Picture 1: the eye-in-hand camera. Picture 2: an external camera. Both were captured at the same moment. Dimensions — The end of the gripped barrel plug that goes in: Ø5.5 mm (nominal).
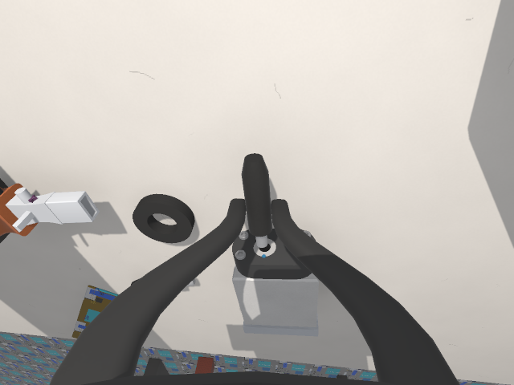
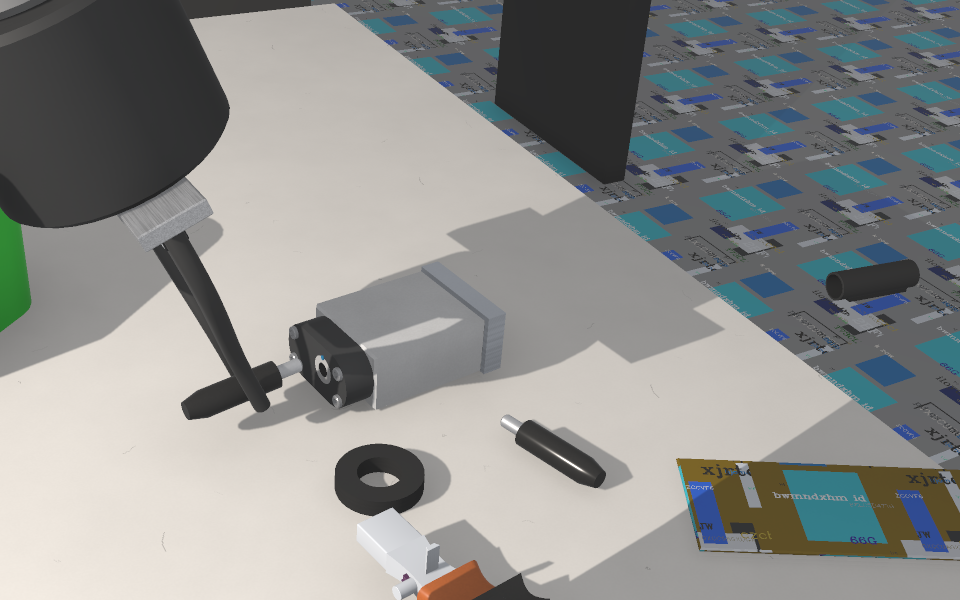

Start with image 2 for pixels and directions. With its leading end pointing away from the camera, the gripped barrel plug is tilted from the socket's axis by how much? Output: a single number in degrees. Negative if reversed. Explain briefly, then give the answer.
Leading end at [300, 363]
30 mm back along its center line: [231, 392]
If it were straight, that would be at [231, 387]
The difference has a component of 2.0 px farther from the camera
At about 0.96 px/mm, that's 2.0 / 0.96 = 2.1 mm
Its rear end leans asin(2.1 / 30) = 4° that way, so its leading end points closer to the camera
Final answer: -4

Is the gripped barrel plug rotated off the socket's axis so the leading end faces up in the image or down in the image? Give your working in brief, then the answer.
Leading end at [300, 363]
30 mm back along its center line: [231, 392]
If it were straight, that would be at [231, 387]
The difference has a component of 4.6 px down in the image
At about 2.64 px/mm, that's 4.6 / 2.64 = 1.7 mm
Its rear end leans asin(1.7 / 30) = 3° that way, so its leading end points up in the image
Final answer: Up

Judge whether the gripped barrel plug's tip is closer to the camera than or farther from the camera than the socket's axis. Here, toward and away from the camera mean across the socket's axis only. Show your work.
Image 2: leading end at [300, 363], socket at [322, 369]
Image 1: leading end at [262, 244], socket at [264, 247]
Let g be the gap along the axis, d the offset away from image 2's camera, and s the offset downward in image 2
s ≈ -5.0 mm
In image 2 it looks 7.4 mm out along the axis: 0.91 g + 0.42 d = 7.4
In image 1 it looks -1.0 mm across the axis (right is positive): 0.88 d - 0.48 s = -1.0
Solving: g = 9.9 mm, d = -3.9 mm
Final answer: Closer
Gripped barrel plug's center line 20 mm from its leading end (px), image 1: [259, 213]
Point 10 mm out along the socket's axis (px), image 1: [262, 234]
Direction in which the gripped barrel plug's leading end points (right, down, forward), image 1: [0.08, 0.81, 0.59]
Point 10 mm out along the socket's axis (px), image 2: [300, 377]
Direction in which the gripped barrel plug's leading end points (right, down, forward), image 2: [0.81, -0.34, 0.48]
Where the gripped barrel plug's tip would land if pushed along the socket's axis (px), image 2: [322, 356]
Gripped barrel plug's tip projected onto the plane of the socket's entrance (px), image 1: [264, 257]
